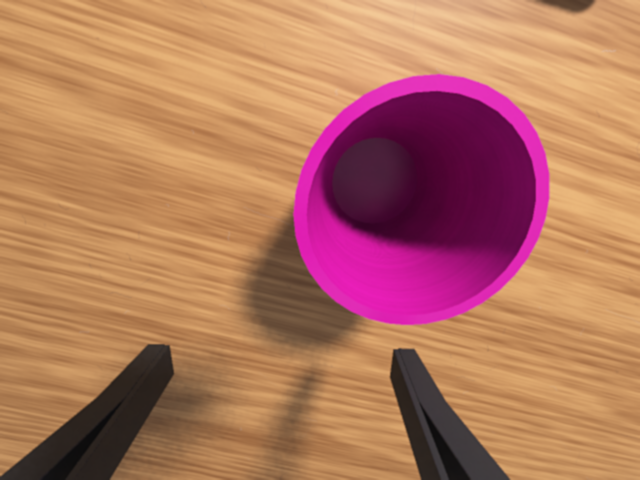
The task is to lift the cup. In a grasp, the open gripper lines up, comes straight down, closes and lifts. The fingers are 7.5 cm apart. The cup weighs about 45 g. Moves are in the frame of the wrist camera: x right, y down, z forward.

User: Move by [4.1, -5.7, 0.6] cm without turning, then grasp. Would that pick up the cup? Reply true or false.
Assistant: true
